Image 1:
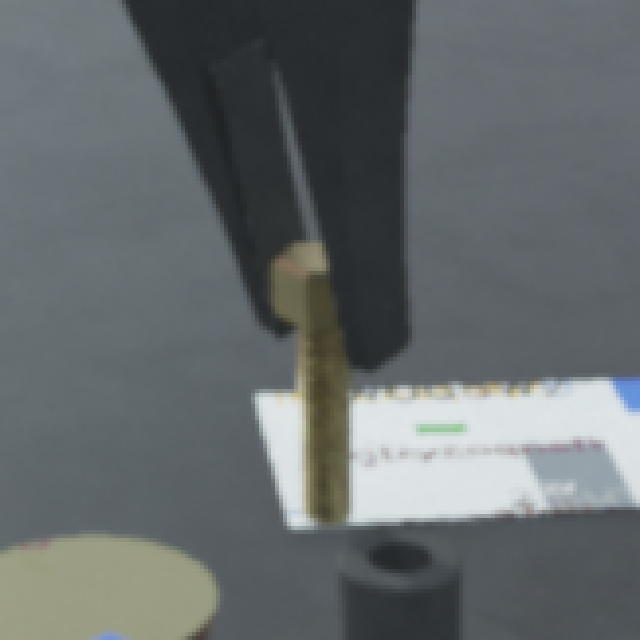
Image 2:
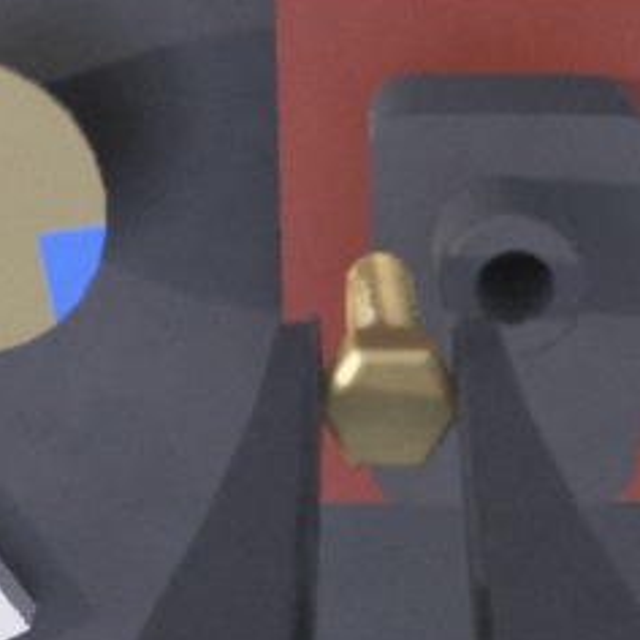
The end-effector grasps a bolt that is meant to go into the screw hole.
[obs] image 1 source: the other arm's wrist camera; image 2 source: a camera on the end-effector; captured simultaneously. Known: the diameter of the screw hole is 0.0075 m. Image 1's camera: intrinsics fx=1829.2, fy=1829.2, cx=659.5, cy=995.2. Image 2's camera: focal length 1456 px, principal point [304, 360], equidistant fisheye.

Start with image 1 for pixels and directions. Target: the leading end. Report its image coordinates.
[327, 514]
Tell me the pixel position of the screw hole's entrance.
[400, 557]
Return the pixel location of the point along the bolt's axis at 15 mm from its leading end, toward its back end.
[326, 388]
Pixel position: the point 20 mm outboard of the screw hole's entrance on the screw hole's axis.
[396, 383]
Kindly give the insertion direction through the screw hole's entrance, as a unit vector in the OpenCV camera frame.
[-0.07, 0.75, 0.65]
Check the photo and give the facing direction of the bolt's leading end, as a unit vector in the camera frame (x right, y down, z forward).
[-0.11, 0.76, 0.65]
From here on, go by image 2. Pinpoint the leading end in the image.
[379, 282]
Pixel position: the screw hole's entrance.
[514, 288]
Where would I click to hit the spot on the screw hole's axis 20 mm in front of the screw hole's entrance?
[538, 378]
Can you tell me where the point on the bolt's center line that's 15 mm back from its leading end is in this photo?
[384, 342]
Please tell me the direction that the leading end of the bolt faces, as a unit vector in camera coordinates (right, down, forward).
[0.02, -0.38, 0.93]
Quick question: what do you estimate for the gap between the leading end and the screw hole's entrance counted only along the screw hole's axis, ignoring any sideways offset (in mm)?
0.2
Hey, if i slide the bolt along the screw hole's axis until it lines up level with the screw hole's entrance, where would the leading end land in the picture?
[379, 281]
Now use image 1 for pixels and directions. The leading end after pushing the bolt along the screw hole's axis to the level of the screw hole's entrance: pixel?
[327, 516]
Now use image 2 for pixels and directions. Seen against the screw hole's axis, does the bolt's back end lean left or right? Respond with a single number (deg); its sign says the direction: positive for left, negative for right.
-1.3
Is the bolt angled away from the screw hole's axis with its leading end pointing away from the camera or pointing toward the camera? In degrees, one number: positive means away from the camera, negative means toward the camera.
+1.4
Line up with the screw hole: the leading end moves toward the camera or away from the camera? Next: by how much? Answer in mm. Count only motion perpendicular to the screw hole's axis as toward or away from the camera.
2.5 mm away
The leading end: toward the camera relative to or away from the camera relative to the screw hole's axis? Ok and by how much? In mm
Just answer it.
2.5 mm toward
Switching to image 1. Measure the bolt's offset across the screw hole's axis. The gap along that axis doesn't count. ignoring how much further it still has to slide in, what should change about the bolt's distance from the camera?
make it closer
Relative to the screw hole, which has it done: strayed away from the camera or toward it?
away
